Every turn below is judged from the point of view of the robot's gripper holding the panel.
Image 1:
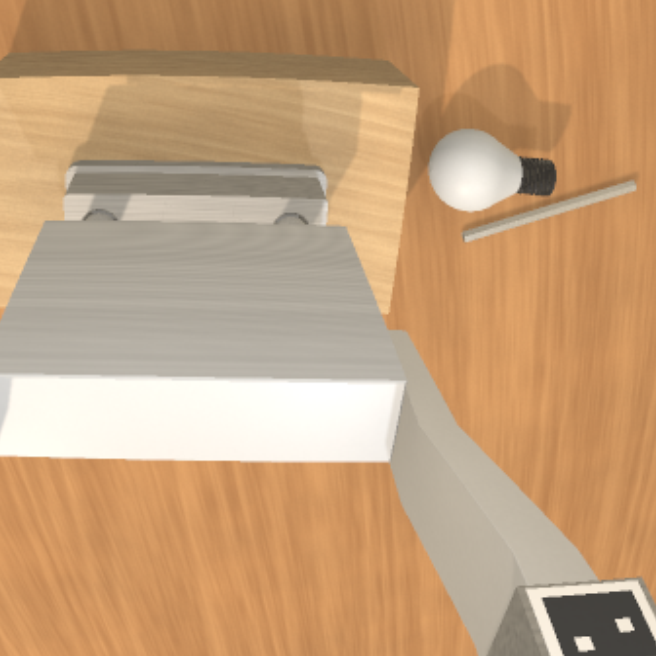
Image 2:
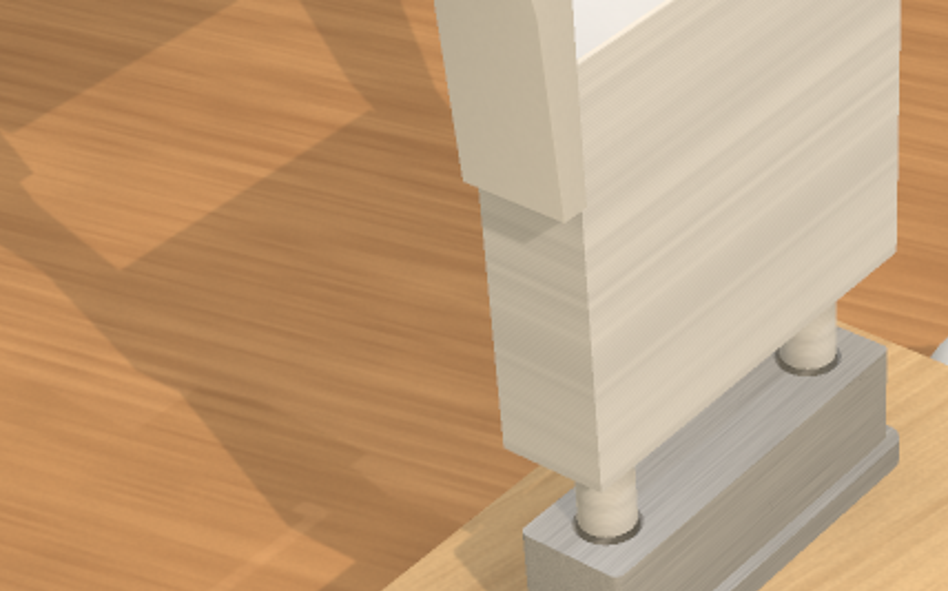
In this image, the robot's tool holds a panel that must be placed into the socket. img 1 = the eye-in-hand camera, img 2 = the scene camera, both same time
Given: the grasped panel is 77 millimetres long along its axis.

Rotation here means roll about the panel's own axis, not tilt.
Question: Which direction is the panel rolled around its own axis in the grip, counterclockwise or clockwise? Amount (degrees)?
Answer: 0°
